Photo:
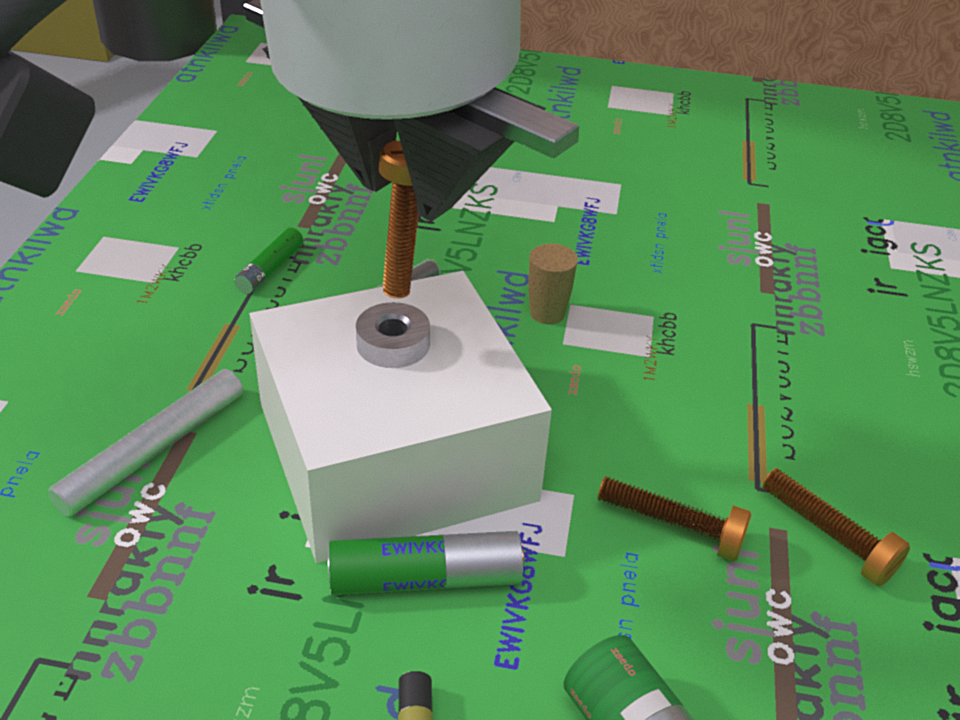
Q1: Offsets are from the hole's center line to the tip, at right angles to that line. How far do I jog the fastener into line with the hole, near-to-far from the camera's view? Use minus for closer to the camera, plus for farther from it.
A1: +1.5 mm

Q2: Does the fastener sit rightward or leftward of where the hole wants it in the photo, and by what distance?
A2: Rightward, 1.4 mm

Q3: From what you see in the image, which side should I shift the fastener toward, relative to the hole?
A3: The left

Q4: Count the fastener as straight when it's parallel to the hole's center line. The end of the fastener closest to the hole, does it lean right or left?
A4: It leans left.

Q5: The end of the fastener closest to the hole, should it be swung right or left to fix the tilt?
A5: It should be swung right.

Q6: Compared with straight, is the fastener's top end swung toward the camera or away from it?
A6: The top end is swung away from the camera.

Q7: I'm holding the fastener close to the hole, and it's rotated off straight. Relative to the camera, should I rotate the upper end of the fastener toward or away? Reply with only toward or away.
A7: toward

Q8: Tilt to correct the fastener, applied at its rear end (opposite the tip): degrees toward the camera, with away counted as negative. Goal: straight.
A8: 4.0°
